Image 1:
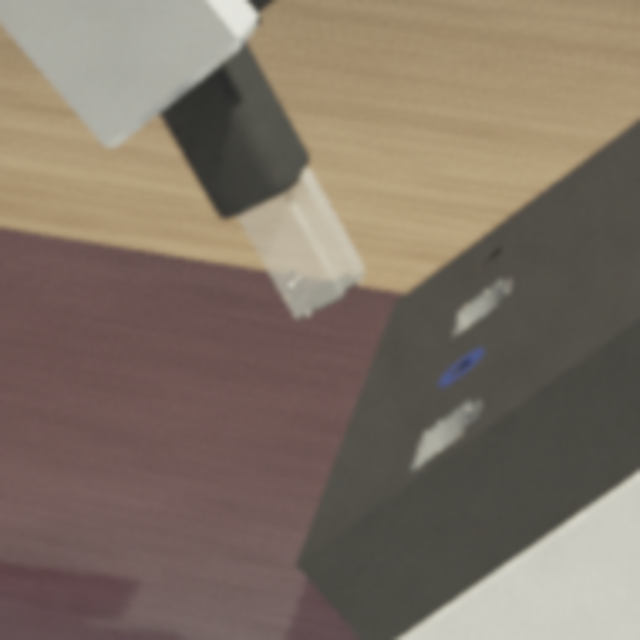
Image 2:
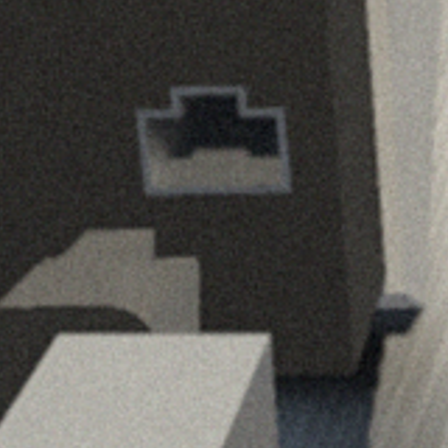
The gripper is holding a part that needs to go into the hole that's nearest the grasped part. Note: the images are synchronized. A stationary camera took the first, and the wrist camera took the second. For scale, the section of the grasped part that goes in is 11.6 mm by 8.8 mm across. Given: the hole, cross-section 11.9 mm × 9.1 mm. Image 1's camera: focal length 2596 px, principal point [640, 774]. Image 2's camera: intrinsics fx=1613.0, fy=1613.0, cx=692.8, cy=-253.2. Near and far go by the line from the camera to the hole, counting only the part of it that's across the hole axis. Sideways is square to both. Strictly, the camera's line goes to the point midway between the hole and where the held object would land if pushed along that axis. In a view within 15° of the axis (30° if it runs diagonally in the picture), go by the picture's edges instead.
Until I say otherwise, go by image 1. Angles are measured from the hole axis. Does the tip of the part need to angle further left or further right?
Further right

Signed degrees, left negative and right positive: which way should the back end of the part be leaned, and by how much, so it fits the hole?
-9.9°

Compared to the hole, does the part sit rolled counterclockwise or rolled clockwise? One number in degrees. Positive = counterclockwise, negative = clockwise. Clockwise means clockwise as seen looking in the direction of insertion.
-1.1

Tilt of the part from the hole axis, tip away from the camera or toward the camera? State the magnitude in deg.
away, 4.4°

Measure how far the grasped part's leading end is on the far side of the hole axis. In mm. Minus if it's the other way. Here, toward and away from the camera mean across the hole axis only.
0
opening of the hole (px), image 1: [442, 435]
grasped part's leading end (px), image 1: [326, 294]
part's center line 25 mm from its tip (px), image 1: [226, 118]
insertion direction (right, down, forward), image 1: [0.60, 0.71, 0.36]
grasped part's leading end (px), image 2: [123, 299]
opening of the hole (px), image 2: [214, 151]
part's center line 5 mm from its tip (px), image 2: [100, 326]
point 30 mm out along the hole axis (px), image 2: [94, 350]
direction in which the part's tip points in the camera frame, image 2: [-0.02, -0.05, 1.00]
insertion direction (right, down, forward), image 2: [0.00, -0.24, 0.97]
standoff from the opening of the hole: 24 mm
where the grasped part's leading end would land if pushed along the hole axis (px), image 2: [212, 151]
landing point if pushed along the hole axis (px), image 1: [442, 434]
